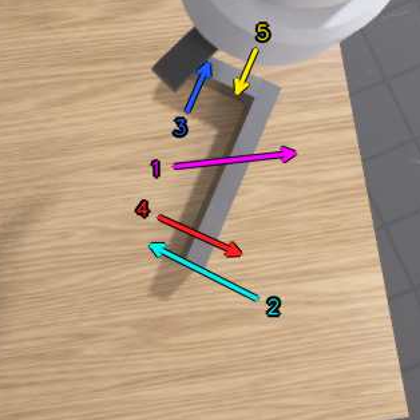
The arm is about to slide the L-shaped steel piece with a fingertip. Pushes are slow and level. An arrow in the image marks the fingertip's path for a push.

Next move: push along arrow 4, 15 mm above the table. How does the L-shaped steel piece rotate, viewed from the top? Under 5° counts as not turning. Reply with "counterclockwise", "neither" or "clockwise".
counterclockwise
